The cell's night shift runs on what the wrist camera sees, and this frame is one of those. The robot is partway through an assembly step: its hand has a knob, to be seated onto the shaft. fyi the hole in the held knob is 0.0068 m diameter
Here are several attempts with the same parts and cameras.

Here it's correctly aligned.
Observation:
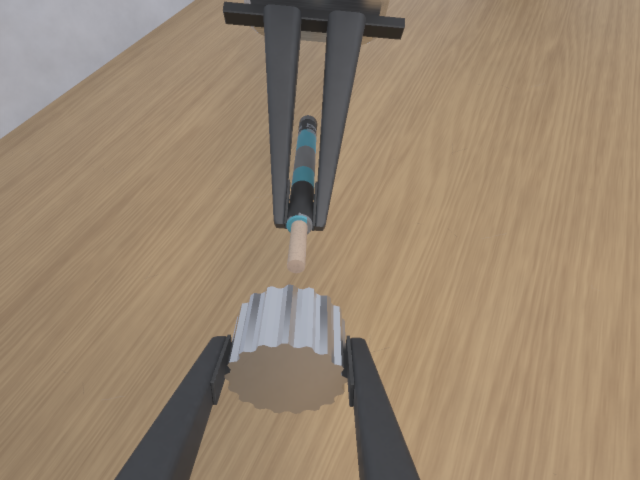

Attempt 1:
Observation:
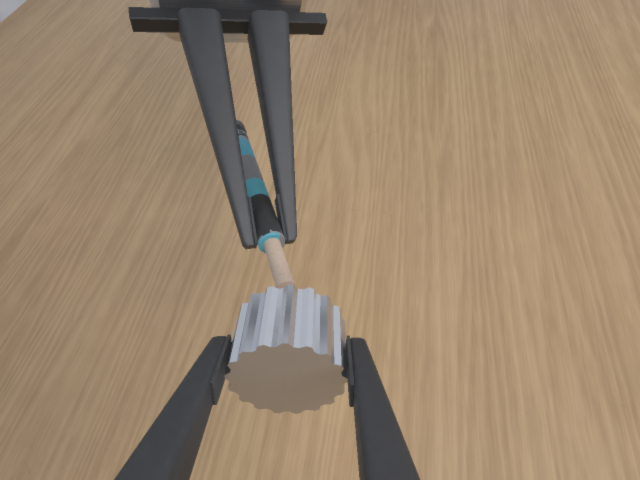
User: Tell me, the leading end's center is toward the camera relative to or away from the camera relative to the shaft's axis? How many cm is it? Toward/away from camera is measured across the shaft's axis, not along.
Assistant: 0.3 cm toward
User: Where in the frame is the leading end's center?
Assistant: (291, 323)
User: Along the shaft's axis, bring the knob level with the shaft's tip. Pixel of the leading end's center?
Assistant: (279, 283)
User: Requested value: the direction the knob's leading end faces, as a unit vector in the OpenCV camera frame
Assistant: [0.01, -0.62, 0.79]

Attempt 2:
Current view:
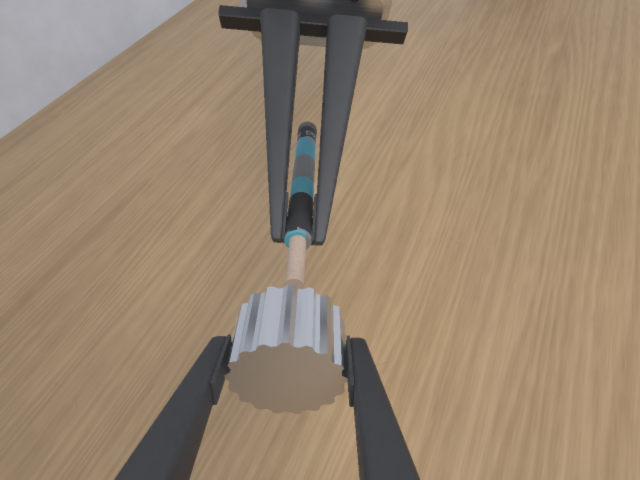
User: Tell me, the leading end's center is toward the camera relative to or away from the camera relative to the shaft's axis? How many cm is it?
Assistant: 0.0 cm
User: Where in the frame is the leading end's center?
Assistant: (291, 323)
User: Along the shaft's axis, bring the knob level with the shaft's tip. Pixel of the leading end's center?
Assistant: (294, 285)
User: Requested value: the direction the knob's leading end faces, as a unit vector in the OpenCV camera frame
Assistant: [0.01, -0.61, 0.79]

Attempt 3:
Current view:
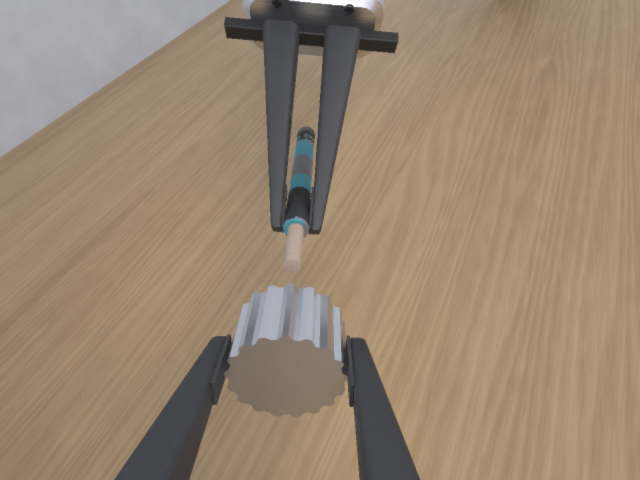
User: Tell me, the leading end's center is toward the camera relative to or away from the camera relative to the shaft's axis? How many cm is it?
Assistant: 0.0 cm
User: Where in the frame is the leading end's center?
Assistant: (291, 325)
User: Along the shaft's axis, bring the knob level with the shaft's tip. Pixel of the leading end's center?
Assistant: (296, 266)
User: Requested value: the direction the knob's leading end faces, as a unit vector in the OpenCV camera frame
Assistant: [0.02, -0.54, 0.84]

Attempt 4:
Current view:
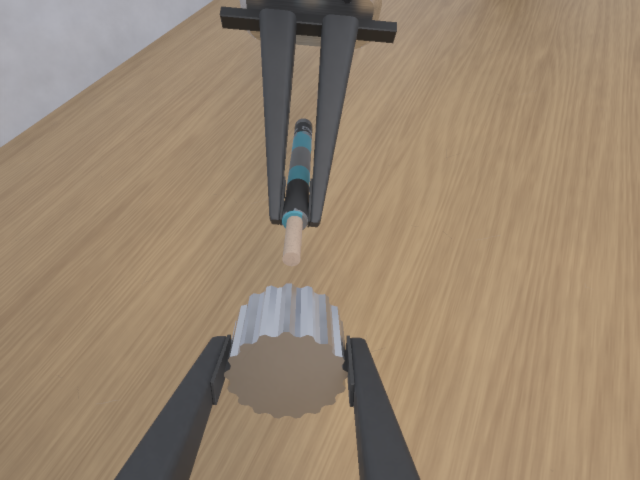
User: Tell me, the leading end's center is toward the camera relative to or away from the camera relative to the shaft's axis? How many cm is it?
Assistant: 0.3 cm away
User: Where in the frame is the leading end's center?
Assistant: (289, 326)
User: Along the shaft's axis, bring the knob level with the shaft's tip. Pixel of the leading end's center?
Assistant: (294, 265)
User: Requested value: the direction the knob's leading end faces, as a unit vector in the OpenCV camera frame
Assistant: [-0.03, -0.50, 0.87]
